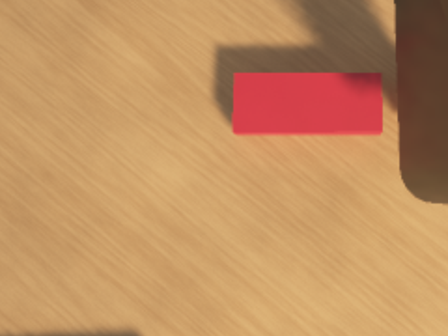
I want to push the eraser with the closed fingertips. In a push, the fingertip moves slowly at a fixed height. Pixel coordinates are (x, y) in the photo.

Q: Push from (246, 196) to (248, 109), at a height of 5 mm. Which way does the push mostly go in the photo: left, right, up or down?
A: up

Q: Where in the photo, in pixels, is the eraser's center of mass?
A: (308, 104)

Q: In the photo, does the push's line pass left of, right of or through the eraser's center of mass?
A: Left of it

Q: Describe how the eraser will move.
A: It slides, and turns clockwise by about 25° (seen from above).
